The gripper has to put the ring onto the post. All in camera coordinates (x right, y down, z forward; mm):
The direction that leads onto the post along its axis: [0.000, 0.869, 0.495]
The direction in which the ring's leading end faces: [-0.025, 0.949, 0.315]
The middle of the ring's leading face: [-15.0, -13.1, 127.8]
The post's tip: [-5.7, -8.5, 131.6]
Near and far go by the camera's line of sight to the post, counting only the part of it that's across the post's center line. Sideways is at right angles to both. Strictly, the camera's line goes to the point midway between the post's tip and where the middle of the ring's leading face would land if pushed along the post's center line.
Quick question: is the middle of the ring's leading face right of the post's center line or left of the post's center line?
Left
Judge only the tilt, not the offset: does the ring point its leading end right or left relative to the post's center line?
Left
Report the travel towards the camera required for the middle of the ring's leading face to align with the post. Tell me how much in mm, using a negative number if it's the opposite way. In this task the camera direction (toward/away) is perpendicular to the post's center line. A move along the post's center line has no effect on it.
-0.2
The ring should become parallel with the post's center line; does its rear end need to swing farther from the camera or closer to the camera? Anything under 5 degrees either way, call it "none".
Closer
